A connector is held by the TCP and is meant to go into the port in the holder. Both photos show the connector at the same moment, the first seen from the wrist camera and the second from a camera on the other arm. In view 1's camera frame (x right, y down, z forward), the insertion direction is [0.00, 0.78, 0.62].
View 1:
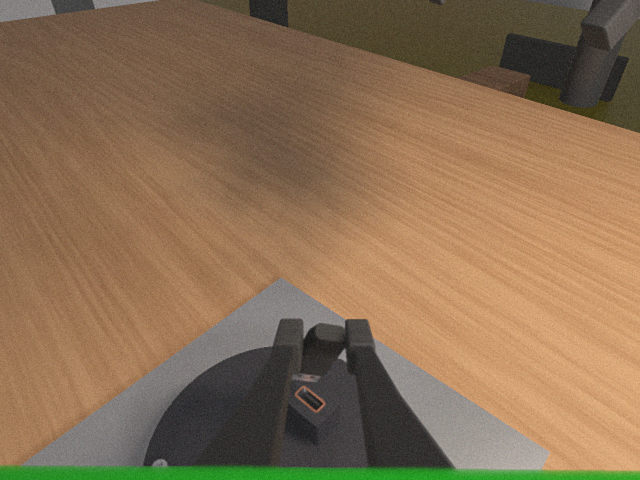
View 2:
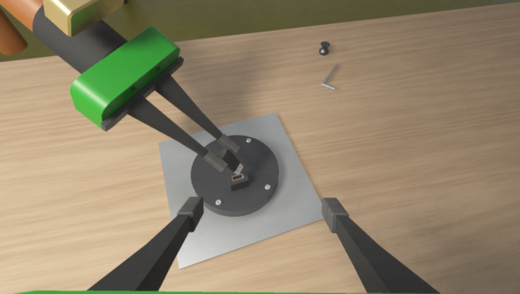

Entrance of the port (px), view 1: (309, 398)
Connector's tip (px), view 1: (303, 375)
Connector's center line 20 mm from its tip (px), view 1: (314, 358)
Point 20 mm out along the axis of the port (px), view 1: (309, 372)
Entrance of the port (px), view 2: (237, 177)
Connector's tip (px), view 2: (239, 170)
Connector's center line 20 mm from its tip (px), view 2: (232, 163)
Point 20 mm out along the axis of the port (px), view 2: (236, 168)
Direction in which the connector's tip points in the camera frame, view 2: [0.33, 0.47, 0.82]
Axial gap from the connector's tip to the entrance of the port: 14.8 mm
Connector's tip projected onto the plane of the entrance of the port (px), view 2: (240, 176)
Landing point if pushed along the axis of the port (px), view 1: (304, 394)
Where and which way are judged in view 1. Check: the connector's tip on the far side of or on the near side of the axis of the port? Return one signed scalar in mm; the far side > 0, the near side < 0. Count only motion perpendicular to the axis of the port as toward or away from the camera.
2.2
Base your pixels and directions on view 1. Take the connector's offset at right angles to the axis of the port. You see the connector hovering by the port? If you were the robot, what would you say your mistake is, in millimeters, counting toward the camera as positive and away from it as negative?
-2.2 mm
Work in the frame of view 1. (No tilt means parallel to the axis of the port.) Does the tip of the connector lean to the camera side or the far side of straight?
It leans to the far side, by 15.5°.
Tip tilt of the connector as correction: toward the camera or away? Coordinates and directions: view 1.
As correction, the tip should be tilted 15.5° toward the camera.
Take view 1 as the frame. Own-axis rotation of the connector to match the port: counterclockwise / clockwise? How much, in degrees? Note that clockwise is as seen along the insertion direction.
Clockwise, 41.1°
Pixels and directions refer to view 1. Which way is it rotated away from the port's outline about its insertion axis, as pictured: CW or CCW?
CCW
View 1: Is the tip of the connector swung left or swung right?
It's swung left.
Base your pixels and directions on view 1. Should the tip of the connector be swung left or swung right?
It should be swung right.
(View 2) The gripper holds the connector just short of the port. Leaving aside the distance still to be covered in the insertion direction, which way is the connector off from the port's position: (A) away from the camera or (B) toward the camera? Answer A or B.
A
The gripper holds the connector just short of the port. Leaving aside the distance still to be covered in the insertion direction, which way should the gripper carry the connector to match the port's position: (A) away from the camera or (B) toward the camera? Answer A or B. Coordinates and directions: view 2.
B
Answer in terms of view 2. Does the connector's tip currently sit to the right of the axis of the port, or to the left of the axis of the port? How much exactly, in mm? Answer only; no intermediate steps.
Right, 3.2 mm
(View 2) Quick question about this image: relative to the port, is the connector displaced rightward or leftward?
It's displaced rightward.
